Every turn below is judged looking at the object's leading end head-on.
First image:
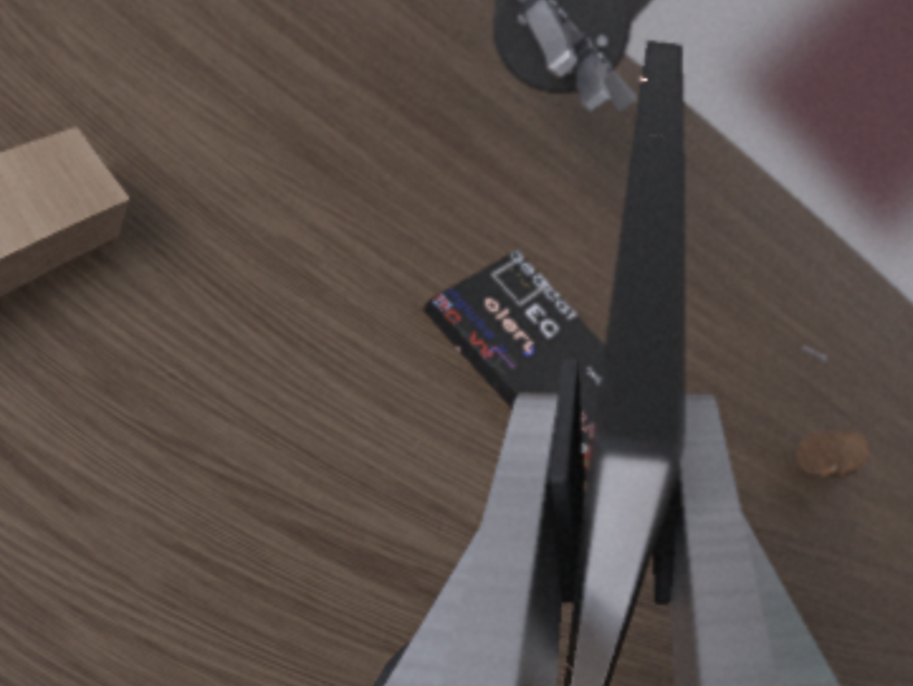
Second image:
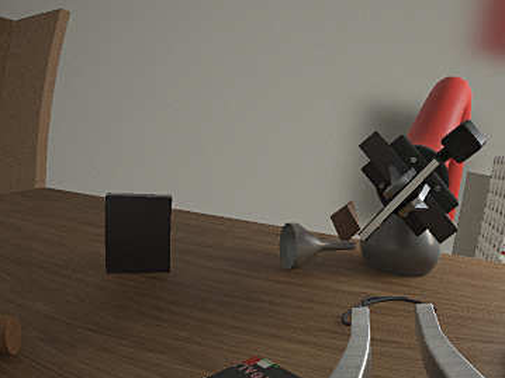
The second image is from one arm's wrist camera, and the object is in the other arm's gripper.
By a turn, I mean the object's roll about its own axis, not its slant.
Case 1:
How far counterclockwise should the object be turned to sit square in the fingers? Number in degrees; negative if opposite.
-6

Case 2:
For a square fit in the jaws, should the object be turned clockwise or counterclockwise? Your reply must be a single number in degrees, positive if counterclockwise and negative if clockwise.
-6

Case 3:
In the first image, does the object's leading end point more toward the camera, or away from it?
away
